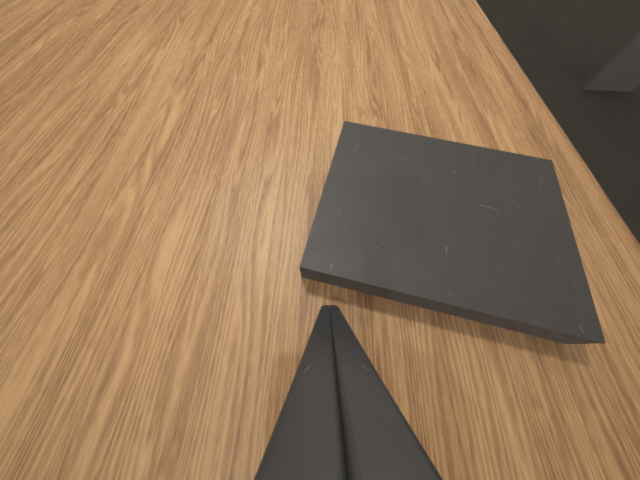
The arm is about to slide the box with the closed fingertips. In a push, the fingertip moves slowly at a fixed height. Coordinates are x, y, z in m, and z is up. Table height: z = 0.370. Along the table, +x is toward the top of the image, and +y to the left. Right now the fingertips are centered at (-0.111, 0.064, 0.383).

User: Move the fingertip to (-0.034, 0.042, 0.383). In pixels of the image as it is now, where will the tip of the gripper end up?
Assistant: (356, 207)

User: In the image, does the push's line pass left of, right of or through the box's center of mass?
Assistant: Left of it

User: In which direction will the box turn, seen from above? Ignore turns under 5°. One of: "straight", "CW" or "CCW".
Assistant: CW
